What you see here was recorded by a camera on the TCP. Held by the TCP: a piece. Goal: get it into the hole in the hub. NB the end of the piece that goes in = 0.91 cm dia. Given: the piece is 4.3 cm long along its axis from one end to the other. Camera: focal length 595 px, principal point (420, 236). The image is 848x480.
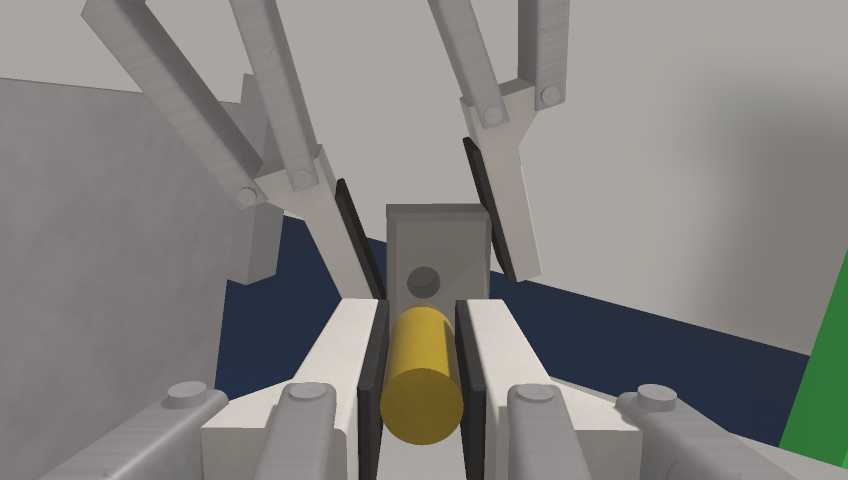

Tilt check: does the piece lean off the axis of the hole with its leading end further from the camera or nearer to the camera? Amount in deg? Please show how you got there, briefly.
If it were straight, the piece would be seen about 22° from end-on
It's seen about 19° from end-on
Its back end leans 22 - 19 = 3° nearer to the camera, so its leading end points further from the camera
So: Further, 3°

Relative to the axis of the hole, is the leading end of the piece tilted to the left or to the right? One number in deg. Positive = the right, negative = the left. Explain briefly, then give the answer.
Leading end at (422, 319)
30 mm back along its center line: (421, 374)
If it were straight, that would be at (438, 379)
The difference has a component of 14.3 px to the left
At about 5.47 px/mm, that's 14.3 / 5.47 = 2.6 mm
Its back end leans asin(2.6 / 30) = 5° that way, so its leading end points to the right
So: +5

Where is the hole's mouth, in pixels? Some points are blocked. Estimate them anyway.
(423, 282)

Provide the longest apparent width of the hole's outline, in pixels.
34 px

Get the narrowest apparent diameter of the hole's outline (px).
32 px

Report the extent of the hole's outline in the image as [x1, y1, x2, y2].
[407, 266, 440, 298]

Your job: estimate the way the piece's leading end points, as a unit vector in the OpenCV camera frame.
[0.00, -0.20, 0.98]

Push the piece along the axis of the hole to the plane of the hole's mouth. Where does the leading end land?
(412, 284)
